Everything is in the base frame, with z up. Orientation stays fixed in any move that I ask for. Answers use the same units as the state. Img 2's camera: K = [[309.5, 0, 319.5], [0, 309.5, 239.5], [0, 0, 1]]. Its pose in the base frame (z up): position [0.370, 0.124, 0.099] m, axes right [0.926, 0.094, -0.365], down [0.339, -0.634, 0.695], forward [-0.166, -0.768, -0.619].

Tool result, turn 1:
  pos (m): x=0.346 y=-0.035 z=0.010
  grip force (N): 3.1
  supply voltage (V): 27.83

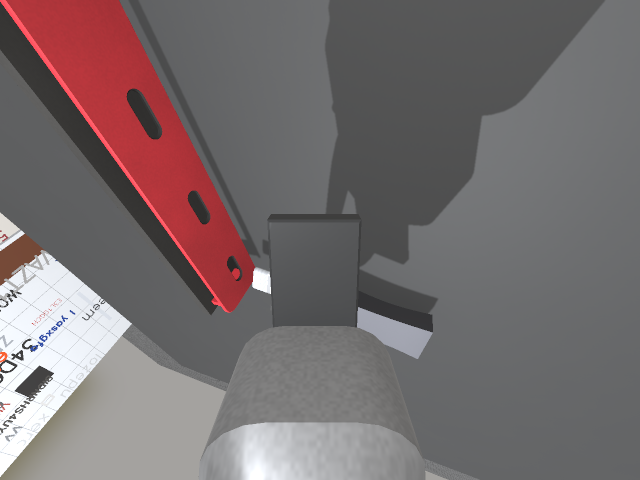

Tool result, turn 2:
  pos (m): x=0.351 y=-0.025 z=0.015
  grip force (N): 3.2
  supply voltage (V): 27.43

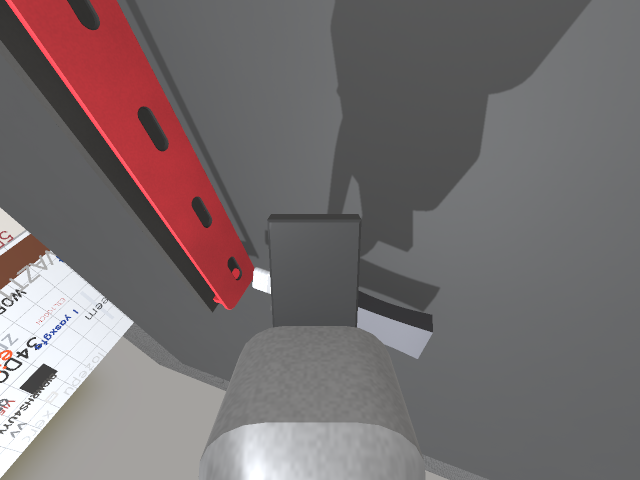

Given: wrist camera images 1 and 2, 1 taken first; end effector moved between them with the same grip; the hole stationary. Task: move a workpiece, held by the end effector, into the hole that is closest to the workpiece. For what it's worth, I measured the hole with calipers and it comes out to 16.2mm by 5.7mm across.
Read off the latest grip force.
3.2 N
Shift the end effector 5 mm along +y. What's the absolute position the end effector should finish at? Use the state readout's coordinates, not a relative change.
x=0.351 y=-0.020 z=0.015
